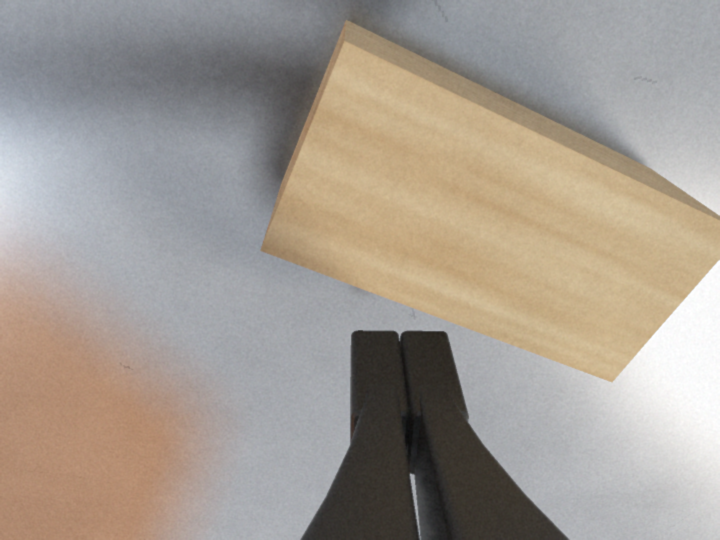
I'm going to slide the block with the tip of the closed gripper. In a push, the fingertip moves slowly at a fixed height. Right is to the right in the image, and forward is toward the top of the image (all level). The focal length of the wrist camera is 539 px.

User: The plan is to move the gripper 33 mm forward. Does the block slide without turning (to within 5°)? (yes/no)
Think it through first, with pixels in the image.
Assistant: The push goes from [397, 359] to [402, 204].
In the image, it goes mostly up.
The center of mass is at [481, 204]. Projected to the push's height, it's at [486, 213].
The push's line passes left of the center of mass.
Pushing up, left of the center of mass, turns it clockwise.
Answer: no

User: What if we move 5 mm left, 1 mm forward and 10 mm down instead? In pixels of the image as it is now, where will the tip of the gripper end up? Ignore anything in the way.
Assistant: [370, 327]

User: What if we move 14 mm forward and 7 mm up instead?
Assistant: [403, 323]

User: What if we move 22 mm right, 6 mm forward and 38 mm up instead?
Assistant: [592, 511]

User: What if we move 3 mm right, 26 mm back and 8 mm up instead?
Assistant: [410, 482]

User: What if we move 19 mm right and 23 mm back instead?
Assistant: [482, 441]
